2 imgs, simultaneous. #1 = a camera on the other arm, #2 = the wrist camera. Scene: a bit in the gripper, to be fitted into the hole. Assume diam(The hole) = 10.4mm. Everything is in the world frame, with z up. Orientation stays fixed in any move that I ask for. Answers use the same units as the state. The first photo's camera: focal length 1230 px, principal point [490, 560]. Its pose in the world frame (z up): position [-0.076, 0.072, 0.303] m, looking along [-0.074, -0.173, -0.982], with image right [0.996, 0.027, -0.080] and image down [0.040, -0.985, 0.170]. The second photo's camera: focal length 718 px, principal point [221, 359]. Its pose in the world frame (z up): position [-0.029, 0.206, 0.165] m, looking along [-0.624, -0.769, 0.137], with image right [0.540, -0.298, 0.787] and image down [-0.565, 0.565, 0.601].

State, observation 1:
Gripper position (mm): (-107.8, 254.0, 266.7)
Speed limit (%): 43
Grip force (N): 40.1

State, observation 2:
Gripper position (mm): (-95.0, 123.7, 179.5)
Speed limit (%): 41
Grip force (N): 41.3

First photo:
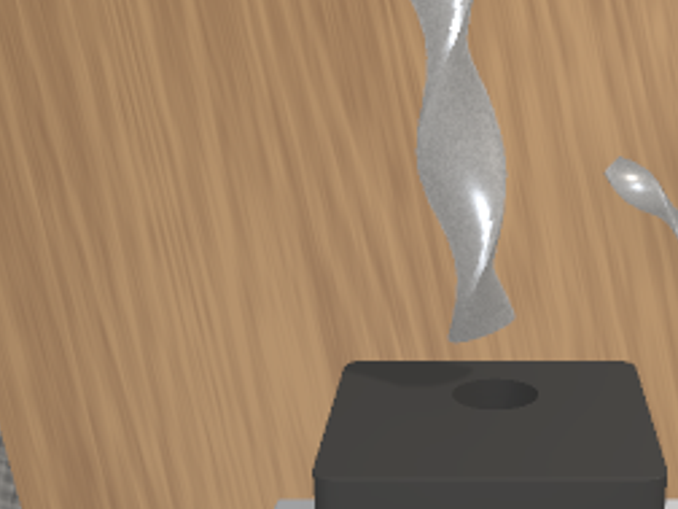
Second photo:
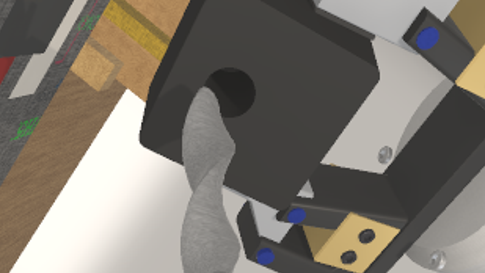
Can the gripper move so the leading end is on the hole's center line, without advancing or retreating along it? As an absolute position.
(-93.1, 122.6, 182.7)
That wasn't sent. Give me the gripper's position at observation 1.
(-107.8, 254.0, 266.7)
